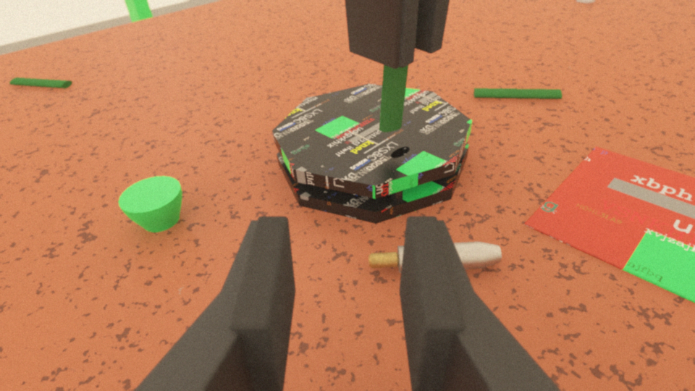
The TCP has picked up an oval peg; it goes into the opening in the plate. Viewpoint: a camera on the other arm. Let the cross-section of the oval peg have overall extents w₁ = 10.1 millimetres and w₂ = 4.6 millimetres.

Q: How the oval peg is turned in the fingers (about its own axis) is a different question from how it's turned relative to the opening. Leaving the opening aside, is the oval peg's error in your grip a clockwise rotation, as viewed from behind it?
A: Yes
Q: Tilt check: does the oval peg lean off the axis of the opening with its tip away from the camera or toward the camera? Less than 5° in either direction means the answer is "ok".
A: Away
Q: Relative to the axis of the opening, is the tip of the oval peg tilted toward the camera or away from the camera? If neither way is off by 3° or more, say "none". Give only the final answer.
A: Away
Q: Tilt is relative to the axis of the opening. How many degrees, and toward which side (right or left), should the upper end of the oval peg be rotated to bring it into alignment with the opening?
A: 4° to the left
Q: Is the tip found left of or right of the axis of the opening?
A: Left
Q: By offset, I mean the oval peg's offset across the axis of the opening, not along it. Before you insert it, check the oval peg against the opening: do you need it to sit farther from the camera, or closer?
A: Closer
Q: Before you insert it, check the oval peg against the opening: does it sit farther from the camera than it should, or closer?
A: Farther
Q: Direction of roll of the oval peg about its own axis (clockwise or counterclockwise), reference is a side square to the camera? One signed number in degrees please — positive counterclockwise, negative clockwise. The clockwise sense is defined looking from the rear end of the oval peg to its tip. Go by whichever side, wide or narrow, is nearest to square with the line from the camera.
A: +25
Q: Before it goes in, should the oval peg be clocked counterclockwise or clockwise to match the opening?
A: counterclockwise
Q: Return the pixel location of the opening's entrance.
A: [400, 152]
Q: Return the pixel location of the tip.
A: [390, 128]
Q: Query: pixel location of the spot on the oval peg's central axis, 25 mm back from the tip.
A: [395, 76]
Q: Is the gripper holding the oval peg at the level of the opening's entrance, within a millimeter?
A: No
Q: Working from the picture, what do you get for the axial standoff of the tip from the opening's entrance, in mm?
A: 10.0 mm
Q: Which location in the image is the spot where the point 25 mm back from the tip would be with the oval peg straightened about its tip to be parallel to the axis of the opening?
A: [390, 72]
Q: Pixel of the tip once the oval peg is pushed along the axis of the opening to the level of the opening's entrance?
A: [390, 147]
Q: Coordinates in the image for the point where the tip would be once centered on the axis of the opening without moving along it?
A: [400, 132]
